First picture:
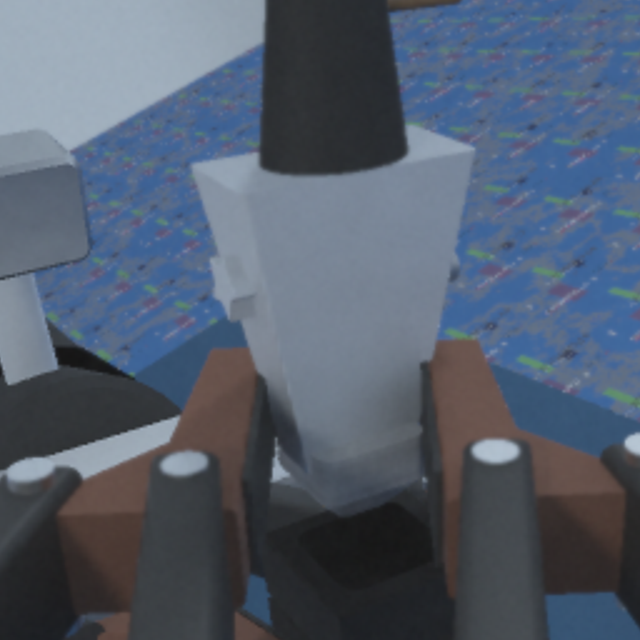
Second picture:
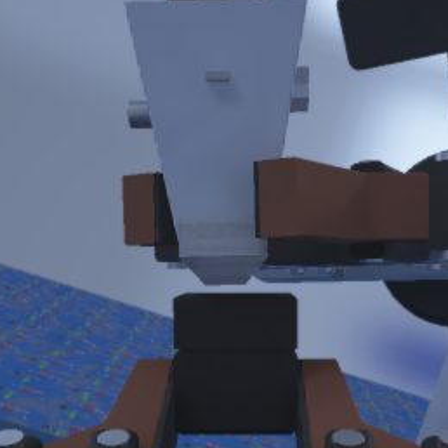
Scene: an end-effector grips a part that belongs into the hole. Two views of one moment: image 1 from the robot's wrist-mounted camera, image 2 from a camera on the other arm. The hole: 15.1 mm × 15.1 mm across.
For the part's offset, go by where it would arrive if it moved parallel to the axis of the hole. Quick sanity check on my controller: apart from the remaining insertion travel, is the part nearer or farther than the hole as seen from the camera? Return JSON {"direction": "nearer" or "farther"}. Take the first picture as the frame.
{"direction": "farther"}

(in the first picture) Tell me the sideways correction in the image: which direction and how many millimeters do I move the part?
Right, 2.1 mm

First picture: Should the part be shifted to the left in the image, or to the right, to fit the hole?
It should be shifted to the right.

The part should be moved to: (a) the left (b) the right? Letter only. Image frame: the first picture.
b

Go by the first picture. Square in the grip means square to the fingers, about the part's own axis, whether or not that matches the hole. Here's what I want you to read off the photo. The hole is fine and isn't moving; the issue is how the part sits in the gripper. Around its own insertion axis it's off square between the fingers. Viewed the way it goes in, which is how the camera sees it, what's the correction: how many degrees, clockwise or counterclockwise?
29 degrees clockwise

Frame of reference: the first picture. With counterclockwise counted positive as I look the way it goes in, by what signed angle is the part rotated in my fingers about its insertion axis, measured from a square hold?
29°

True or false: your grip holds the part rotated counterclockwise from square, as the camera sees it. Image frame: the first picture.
True

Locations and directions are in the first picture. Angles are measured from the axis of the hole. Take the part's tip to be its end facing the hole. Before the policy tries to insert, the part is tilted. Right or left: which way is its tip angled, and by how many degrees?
Left, 2 degrees

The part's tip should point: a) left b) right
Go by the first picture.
b

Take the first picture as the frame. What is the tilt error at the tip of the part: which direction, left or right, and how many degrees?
Left, 2°
